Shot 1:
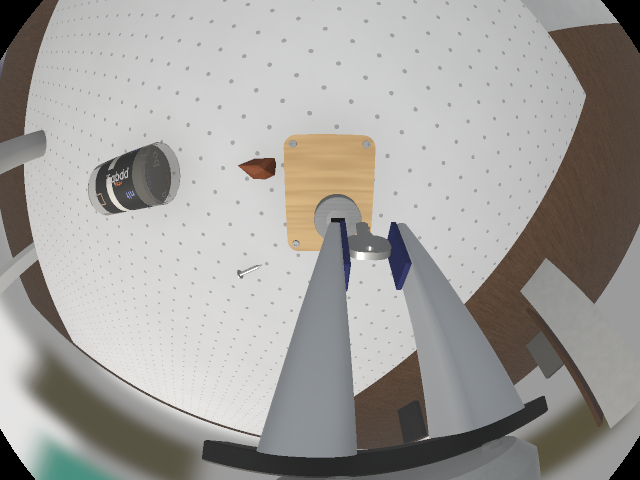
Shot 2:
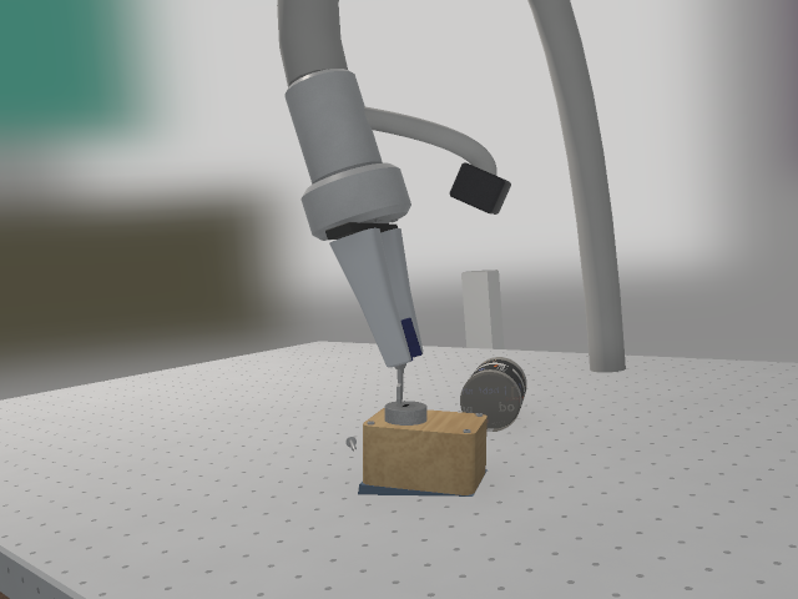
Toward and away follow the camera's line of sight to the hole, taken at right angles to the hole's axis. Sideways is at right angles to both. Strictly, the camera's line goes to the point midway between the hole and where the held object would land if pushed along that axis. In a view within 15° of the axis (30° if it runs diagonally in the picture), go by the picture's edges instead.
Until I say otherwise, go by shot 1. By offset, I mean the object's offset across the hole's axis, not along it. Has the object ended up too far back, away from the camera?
Yes
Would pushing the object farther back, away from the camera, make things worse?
Yes
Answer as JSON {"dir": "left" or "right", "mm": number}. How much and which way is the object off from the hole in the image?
{"dir": "right", "mm": 13}
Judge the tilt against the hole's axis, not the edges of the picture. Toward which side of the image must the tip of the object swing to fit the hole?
Left
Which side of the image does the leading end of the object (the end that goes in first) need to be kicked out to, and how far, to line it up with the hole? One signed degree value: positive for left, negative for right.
4.6°
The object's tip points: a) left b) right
b
